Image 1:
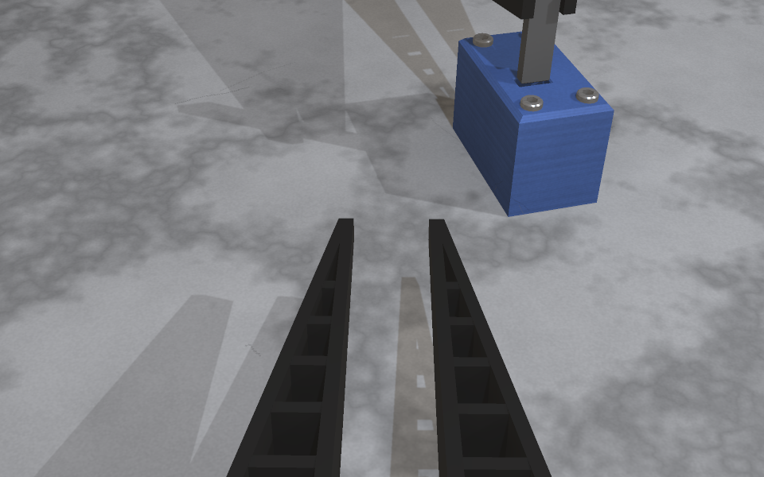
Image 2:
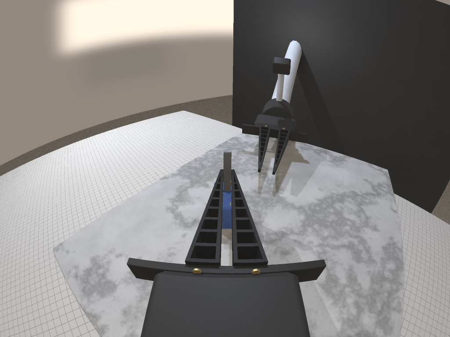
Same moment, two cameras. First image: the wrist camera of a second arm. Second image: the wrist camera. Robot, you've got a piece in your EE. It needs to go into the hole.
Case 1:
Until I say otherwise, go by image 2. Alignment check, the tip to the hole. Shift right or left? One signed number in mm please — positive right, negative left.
0.0
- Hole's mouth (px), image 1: (532, 80)
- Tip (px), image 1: (532, 80)
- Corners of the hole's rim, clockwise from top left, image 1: (513, 78), (544, 74), (551, 82), (519, 86)
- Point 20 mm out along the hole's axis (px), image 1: (540, 12)
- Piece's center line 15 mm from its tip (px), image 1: (539, 29)
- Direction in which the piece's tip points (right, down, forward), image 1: [-0.02, 0.78, 0.62]
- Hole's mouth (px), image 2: (227, 190)
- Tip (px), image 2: (227, 190)
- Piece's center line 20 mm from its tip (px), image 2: (227, 176)
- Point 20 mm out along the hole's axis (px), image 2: (227, 176)
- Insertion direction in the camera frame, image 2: [0.00, 0.85, 0.53]
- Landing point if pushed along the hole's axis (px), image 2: (227, 190)
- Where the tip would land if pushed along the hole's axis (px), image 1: (532, 80)
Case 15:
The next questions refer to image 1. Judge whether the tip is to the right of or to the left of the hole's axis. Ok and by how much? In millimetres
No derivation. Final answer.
0.1 mm right
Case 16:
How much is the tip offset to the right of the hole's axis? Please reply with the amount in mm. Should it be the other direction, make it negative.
0.1
